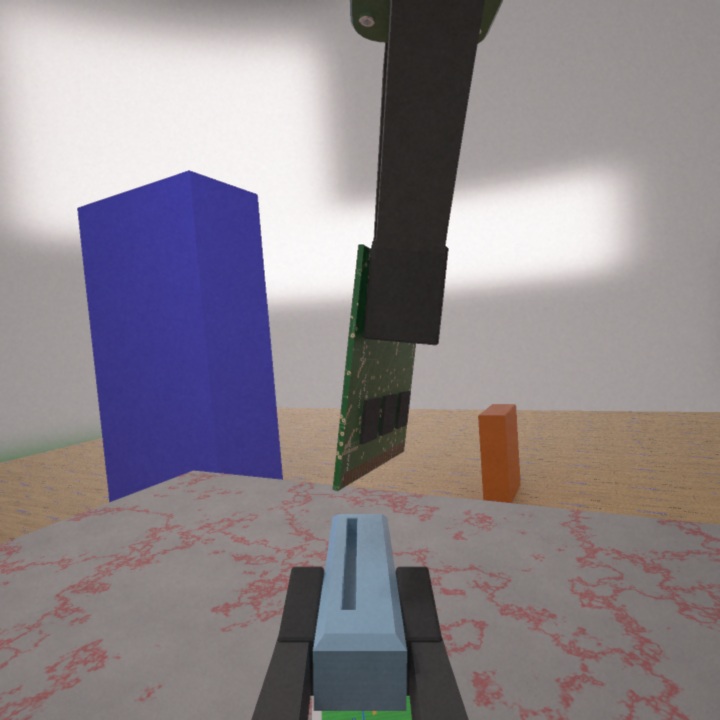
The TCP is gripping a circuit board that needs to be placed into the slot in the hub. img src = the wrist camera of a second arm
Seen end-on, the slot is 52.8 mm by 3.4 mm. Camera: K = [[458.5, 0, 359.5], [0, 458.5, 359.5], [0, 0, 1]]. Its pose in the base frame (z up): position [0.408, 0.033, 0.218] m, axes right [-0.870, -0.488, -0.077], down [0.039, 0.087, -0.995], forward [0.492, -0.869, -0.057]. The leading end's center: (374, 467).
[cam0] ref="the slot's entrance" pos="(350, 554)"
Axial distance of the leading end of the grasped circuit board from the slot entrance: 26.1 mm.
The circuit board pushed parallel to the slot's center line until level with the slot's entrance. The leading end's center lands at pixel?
(374, 554)

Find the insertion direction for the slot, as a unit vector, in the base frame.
[0.07, 0.03, -1.00]

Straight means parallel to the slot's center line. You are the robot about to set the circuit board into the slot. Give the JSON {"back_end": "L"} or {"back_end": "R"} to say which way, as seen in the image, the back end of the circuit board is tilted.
{"back_end": "R"}

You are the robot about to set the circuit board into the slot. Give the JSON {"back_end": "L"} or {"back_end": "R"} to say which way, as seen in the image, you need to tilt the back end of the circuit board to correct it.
{"back_end": "L"}

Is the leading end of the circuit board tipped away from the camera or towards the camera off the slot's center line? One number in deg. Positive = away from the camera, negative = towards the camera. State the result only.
-1

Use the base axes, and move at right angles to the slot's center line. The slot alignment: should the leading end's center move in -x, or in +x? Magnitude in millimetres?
+x, 5.8 mm

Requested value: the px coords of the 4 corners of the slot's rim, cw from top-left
(347, 517), (357, 517), (355, 609), (341, 609)

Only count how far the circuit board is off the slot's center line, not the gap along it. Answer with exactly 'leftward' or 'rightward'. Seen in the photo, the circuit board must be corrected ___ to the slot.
leftward

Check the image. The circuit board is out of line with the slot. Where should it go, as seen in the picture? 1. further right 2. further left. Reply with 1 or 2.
2

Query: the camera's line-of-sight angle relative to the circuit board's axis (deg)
74°

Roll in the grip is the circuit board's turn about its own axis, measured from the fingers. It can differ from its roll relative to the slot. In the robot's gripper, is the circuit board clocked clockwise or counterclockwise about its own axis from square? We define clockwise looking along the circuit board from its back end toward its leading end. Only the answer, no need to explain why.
clockwise

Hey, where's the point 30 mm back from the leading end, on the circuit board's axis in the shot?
(385, 366)

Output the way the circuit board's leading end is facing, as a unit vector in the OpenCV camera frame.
[-0.10, 0.99, 0.05]

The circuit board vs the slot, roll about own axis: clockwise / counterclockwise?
clockwise

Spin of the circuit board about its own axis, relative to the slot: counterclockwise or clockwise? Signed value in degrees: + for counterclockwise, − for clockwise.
-24
